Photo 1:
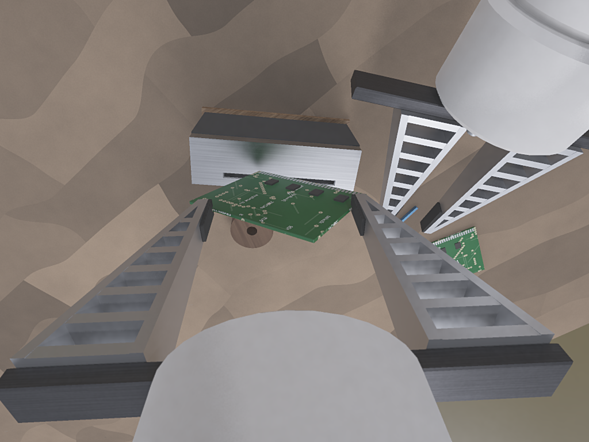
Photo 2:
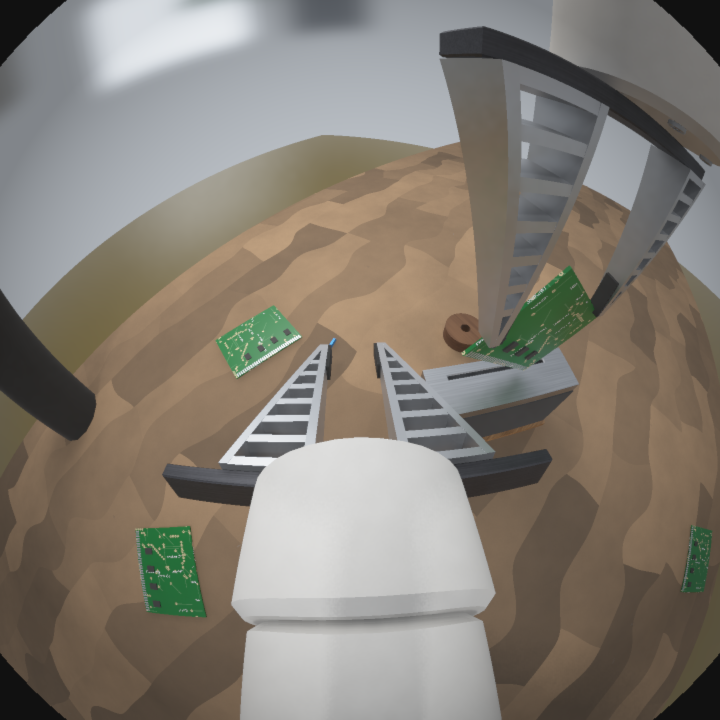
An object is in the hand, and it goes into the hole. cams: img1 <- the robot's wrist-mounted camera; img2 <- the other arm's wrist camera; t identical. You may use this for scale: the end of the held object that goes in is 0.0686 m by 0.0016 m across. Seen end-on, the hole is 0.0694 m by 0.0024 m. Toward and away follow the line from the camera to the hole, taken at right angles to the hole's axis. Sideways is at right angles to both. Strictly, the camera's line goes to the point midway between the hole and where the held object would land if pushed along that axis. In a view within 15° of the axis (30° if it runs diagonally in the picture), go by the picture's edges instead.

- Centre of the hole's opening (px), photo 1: (279, 179)
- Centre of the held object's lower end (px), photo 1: (308, 182)
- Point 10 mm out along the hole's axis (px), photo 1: (280, 186)
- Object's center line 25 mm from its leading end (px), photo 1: (283, 197)
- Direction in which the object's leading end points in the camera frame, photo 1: [0.54, -0.36, 0.76]
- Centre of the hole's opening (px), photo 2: (500, 368)
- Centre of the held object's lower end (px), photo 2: (498, 363)
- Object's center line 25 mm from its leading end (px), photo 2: (537, 335)
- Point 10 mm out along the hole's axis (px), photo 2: (506, 358)
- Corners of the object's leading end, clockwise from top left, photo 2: (462, 353), (521, 368), (522, 370), (464, 356)
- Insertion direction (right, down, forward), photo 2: [0.03, 0.58, 0.81]
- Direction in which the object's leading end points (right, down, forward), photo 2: [-0.54, 0.53, 0.65]
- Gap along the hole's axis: 22.6 mm
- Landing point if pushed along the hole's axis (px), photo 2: (484, 386)
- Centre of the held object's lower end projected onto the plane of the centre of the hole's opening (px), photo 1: (305, 166)

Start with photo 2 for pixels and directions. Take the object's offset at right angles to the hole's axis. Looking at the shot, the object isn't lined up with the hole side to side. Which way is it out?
Left

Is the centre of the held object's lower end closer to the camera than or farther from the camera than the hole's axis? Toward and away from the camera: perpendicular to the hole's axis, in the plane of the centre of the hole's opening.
Closer

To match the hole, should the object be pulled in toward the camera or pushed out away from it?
Pushed out

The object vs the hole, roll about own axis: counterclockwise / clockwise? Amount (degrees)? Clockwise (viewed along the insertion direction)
7 deg counterclockwise

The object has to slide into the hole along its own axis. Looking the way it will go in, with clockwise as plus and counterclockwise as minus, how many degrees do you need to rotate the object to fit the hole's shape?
+7°

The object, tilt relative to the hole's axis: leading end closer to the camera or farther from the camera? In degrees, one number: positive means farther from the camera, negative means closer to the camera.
-27

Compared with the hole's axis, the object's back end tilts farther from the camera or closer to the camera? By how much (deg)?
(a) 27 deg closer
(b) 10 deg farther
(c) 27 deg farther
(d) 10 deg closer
c

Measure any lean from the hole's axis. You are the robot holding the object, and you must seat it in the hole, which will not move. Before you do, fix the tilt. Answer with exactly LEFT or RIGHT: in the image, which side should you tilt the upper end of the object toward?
LEFT

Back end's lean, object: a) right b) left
a

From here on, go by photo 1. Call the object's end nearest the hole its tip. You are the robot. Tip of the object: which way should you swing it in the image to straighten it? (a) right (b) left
b

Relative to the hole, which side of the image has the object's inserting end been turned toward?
Right

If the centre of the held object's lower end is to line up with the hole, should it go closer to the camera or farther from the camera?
Farther

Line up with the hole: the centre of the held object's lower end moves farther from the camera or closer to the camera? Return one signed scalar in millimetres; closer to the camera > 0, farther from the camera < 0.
-6.6

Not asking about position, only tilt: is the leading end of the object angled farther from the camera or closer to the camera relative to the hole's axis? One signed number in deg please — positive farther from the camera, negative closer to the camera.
10

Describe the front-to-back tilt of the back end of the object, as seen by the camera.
Leaning toward the camera
